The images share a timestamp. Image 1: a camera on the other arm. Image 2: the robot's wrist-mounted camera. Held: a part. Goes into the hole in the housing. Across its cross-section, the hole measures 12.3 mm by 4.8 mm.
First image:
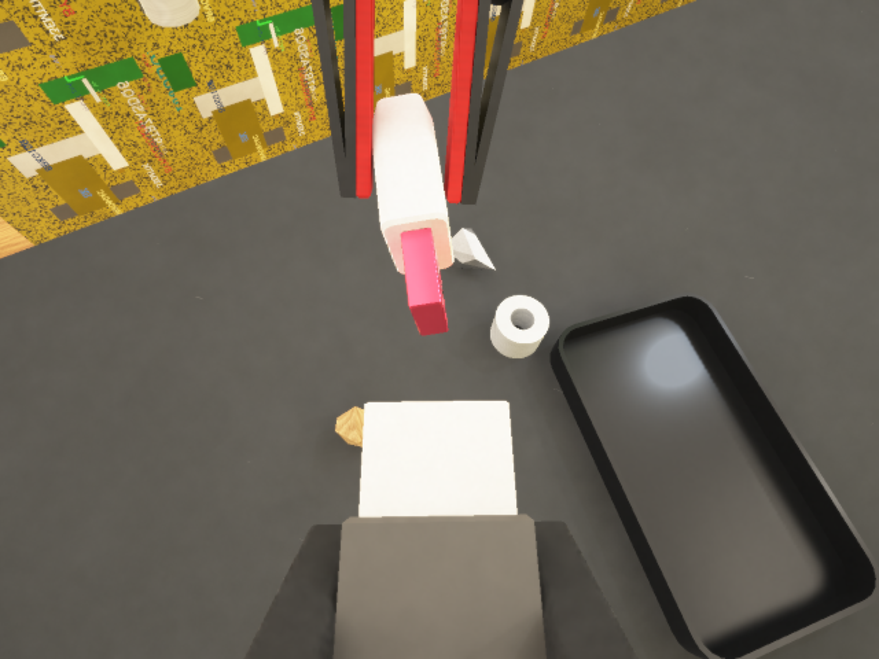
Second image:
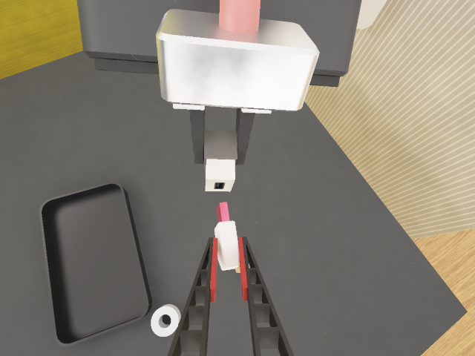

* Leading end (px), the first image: (430, 321)
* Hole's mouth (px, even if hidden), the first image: (437, 425)
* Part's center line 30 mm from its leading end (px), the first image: (408, 154)
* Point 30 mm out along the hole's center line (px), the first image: (434, 250)
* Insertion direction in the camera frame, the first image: [0.01, 0.91, -0.42]
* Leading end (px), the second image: (221, 205)
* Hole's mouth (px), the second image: (219, 185)
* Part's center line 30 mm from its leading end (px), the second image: (228, 256)
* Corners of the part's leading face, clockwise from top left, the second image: (219, 202), (227, 201), (223, 208), (216, 208)
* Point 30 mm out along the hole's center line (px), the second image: (219, 233)
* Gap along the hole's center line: 14 mm
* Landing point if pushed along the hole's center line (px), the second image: (221, 183)
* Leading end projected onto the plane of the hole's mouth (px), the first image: (431, 416)
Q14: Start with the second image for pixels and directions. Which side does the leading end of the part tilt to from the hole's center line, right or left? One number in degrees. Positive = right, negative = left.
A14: -7
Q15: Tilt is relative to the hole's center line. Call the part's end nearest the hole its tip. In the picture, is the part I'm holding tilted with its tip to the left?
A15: Yes
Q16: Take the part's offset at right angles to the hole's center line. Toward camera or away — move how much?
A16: 5 mm away from the camera.
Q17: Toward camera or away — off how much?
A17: 5 mm toward the camera.
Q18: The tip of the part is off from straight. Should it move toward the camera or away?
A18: toward
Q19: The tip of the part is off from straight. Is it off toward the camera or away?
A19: away
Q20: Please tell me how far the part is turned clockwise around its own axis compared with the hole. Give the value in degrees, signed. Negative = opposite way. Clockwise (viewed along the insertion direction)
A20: 6
